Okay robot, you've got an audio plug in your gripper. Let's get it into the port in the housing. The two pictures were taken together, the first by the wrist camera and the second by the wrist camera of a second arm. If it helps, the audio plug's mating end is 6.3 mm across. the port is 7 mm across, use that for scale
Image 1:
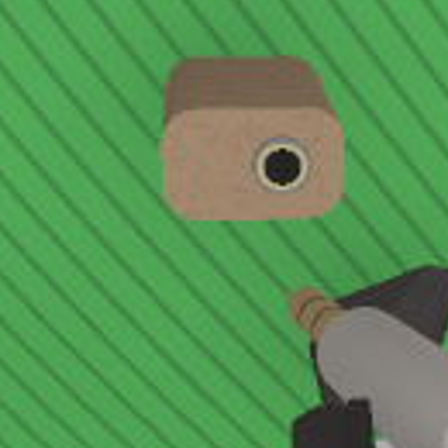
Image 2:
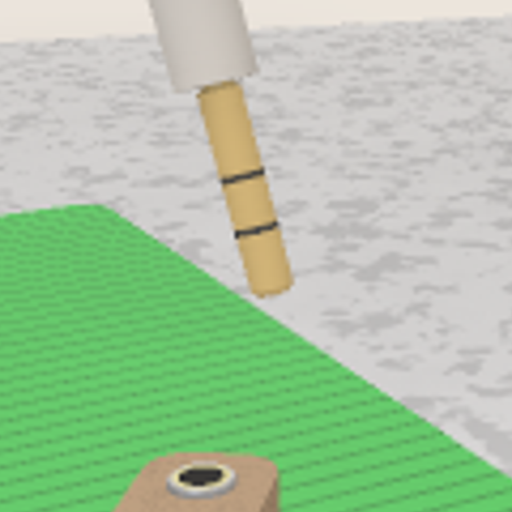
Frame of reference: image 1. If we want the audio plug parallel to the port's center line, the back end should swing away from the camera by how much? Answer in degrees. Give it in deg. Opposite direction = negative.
13
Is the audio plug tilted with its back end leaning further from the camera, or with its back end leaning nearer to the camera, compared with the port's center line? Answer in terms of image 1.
Nearer
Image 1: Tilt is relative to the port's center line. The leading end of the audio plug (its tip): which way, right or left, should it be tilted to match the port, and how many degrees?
Right, 11°
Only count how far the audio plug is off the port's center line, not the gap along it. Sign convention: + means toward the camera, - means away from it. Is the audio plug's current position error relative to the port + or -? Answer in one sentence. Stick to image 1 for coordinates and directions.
The error is -.
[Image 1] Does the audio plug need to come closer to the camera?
Yes.
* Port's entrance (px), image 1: [282, 167]
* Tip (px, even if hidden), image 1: [304, 305]
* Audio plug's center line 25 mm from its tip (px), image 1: [351, 343]
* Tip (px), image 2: [274, 293]
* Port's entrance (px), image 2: [201, 476]
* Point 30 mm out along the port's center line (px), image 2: [187, 286]
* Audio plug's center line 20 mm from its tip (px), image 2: [236, 155]
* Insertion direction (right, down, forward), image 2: [-0.01, 0.91, 0.42]
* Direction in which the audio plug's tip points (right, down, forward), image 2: [0.23, 0.94, 0.25]
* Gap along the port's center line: 29 mm
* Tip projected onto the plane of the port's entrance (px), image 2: [283, 478]
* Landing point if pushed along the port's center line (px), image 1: [286, 231]
